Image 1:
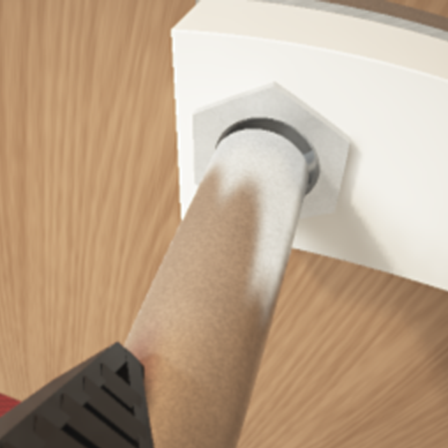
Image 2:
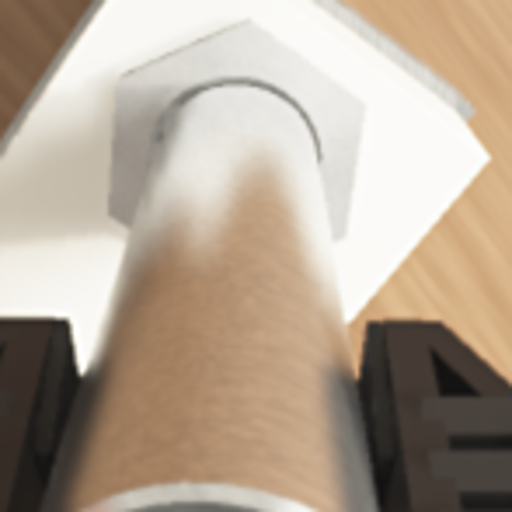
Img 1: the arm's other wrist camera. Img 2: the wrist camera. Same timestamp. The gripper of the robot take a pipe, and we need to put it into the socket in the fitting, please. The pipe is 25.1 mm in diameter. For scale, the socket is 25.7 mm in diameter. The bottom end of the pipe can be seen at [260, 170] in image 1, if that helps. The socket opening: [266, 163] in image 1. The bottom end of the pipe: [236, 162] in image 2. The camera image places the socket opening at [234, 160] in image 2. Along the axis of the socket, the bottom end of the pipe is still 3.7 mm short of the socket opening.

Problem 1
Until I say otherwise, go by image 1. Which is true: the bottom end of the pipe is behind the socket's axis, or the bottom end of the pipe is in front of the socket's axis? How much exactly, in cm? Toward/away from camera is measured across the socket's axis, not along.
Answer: behind, 0.03 cm
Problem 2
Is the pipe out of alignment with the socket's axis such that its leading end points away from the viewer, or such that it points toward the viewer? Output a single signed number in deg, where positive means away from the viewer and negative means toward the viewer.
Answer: 0
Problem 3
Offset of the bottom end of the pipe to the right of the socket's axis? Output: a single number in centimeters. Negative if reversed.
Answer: -0.09
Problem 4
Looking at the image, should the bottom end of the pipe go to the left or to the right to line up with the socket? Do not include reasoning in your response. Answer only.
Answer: right
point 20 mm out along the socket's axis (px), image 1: [250, 207]
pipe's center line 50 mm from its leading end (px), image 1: [209, 312]
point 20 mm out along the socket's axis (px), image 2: [231, 200]
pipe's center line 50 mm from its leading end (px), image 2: [227, 287]
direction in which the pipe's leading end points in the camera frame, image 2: [0.03, -0.47, 0.88]
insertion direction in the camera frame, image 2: [0.02, -0.47, 0.88]
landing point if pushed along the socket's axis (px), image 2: [237, 155]
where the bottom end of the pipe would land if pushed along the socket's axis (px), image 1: [263, 162]
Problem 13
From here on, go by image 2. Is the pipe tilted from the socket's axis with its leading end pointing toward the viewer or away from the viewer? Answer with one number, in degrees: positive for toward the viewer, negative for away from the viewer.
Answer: 0
